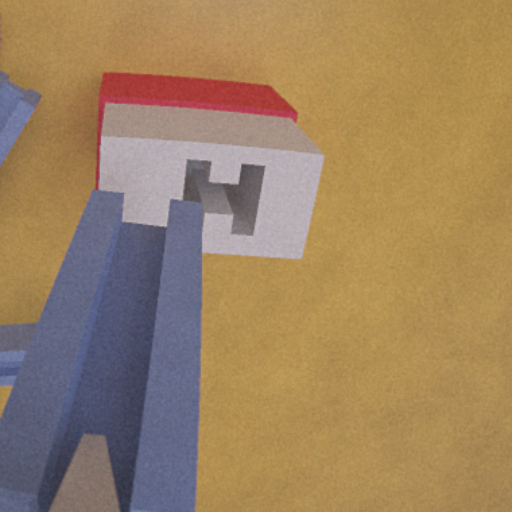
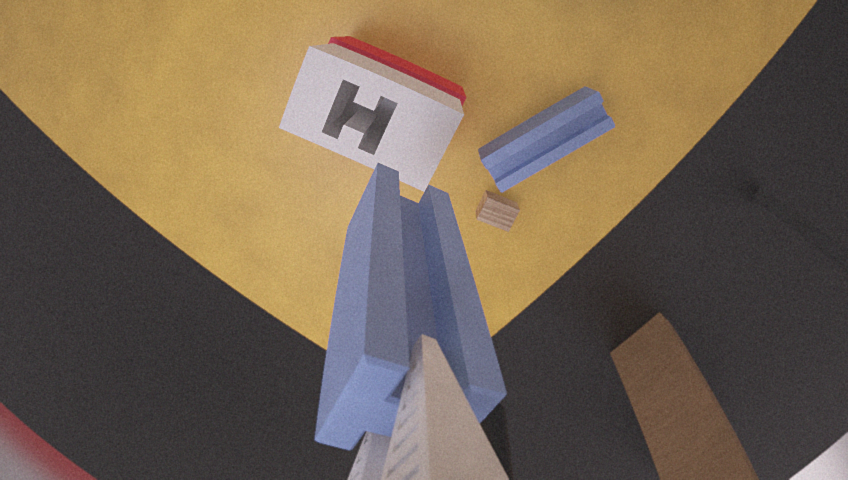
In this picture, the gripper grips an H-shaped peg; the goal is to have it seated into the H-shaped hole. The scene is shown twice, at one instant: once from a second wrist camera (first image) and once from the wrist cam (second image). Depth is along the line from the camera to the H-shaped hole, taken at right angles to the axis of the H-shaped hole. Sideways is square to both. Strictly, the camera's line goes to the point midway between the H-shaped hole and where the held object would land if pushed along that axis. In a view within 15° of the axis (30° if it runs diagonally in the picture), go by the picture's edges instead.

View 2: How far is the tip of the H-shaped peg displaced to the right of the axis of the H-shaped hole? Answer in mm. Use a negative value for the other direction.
39.8

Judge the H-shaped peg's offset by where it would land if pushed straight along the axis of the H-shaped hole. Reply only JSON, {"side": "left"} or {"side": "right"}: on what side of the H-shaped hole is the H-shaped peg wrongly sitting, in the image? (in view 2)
{"side": "right"}

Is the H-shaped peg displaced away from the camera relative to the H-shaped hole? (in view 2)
Yes

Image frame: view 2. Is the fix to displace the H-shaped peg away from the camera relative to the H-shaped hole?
No

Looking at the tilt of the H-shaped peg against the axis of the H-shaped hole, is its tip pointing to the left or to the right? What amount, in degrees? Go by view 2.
Left, 7°

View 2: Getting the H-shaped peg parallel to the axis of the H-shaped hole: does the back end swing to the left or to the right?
Left
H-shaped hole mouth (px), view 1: (221, 198)
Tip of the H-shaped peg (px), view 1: (142, 242)
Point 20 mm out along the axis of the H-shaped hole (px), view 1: (228, 217)
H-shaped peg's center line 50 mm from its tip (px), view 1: (124, 333)
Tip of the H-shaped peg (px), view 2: (397, 209)
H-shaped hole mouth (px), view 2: (358, 117)
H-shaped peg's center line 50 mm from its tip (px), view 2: (399, 269)
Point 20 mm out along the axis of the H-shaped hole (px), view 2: (352, 124)
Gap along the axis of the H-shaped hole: 72.1 mm
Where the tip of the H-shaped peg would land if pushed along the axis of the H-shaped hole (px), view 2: (408, 162)
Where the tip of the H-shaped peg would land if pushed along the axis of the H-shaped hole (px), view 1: (138, 165)
